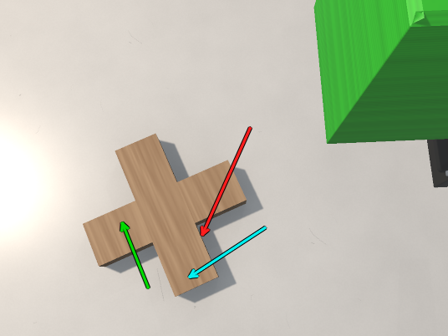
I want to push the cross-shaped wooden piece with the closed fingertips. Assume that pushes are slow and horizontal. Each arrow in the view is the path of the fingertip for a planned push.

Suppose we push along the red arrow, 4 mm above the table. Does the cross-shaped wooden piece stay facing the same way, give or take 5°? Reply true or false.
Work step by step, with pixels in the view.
The push goes from (250, 128) to (202, 234).
In the view, it goes mostly down.
The center of mass is at (166, 213).
The push's line passes right of the center of mass.
Pushing down, right of the center of mass, turns it clockwise.
Answer: false
